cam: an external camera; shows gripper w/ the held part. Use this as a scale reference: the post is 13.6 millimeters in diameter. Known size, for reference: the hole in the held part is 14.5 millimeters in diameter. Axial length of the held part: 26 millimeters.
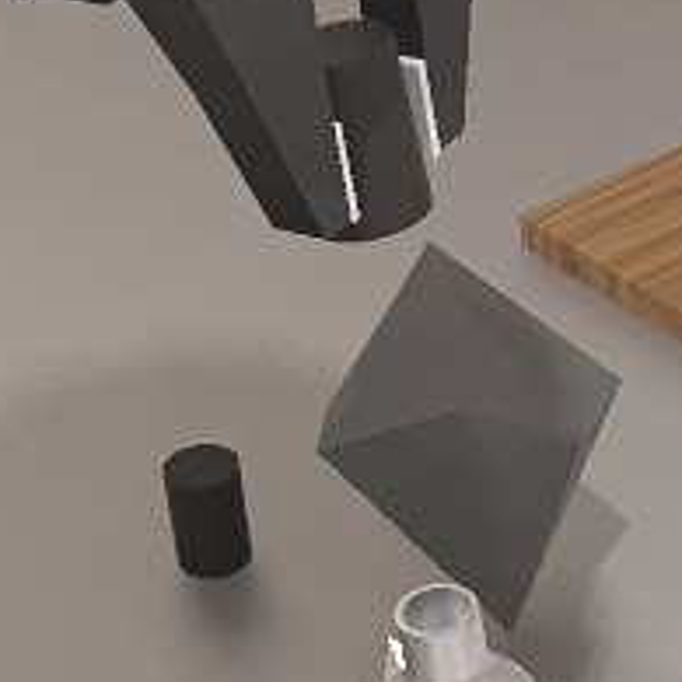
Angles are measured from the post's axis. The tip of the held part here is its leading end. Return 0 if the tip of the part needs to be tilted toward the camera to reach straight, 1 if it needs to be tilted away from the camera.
1
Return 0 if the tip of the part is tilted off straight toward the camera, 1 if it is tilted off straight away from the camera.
0
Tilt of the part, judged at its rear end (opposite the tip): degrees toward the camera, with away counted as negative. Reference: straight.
-6°
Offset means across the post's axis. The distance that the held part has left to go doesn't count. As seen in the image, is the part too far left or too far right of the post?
Too far right
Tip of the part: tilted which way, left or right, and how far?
3° to the right
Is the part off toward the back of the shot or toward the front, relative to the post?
Toward the back
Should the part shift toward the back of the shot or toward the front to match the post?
Toward the front
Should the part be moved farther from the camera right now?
No
